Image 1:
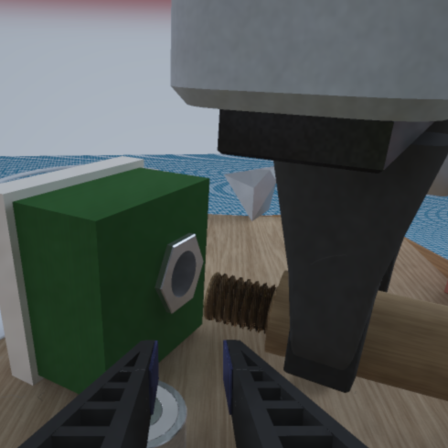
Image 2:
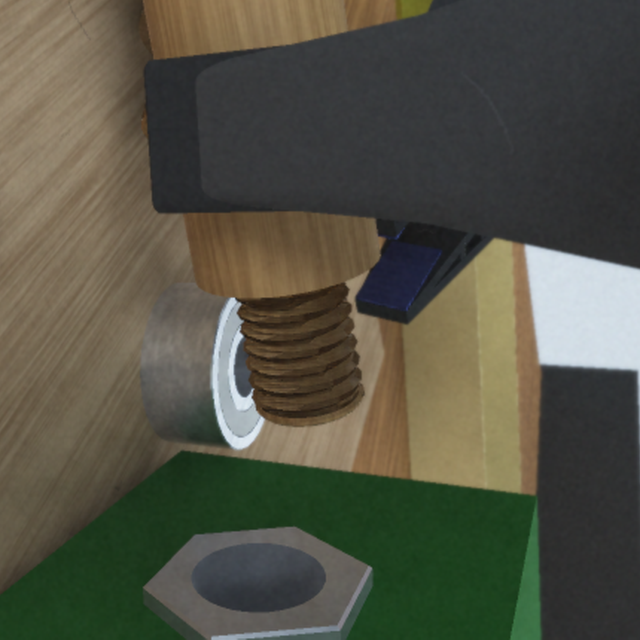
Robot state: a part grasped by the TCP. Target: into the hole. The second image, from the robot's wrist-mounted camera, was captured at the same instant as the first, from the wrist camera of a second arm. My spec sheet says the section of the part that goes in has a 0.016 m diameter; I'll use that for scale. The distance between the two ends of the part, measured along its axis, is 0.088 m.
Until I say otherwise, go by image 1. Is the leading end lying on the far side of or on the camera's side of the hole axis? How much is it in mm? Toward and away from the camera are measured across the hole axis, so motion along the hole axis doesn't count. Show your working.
Image 1: leading end at (211, 295), hole at (184, 274)
Image 2: leading end at (309, 401), hole at (258, 575)
Let g be the gap along the axis, d the offset away from image 1's camera, and s the offset downward in image 1
s ≈ 4.4 mm
In image 1 it looks 9.9 mm out along the axis: 0.89 g + 0.46 d - 0.01 s = 9.9
In image 2 it looks 8.6 mm across the axis (right is positive): -0.78 d - 0.62 s = 8.6
Solving: g = 18.7 mm, d = -14.5 mm
Answer: camera's side, 14.5 mm

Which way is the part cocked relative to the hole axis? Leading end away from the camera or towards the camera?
towards

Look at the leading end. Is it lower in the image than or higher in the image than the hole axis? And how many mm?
lower, 4.4 mm

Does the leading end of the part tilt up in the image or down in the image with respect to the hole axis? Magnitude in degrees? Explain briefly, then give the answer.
Leading end at (211, 295)
50 mm back along its center line: (378, 336)
If it were straight, that would be at (377, 343)
The difference has a component of 6.5 px up in the image
At about 3.66 px/mm, that's 6.5 / 3.66 = 1.8 mm
Its rear end leans asin(1.8 / 50) = 2° that way, so its leading end points down in the image
Answer: down, 2°
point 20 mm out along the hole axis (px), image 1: (233, 287)
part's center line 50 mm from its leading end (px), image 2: (250, 51)
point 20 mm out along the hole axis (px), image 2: (249, 426)
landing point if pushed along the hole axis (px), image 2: (315, 528)
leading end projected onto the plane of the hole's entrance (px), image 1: (161, 281)

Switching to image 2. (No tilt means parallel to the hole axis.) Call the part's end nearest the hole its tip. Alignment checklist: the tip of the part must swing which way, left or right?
left

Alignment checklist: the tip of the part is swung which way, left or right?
right
